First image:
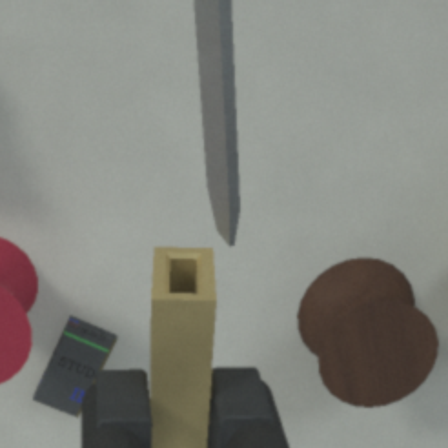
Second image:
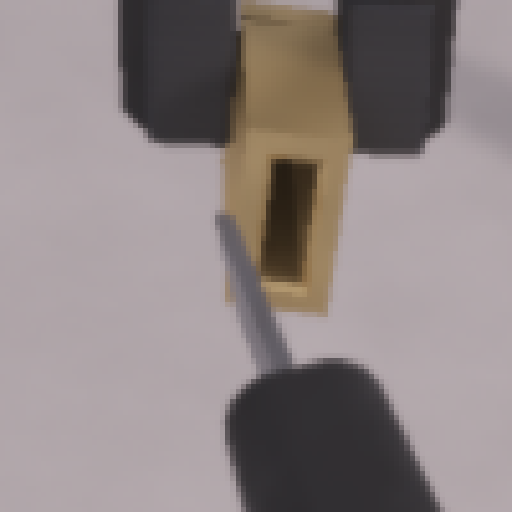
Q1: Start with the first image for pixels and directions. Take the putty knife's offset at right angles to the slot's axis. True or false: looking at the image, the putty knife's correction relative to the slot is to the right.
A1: False

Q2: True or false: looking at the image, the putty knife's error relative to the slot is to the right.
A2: True

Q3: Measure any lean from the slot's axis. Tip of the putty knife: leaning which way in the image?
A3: Right

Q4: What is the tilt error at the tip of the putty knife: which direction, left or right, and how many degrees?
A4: Right, 7°

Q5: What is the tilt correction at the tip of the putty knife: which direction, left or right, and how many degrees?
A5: Left, 7°

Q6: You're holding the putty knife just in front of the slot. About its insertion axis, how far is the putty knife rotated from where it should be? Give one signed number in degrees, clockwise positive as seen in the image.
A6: -19°

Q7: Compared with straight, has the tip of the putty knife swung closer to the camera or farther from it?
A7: farther
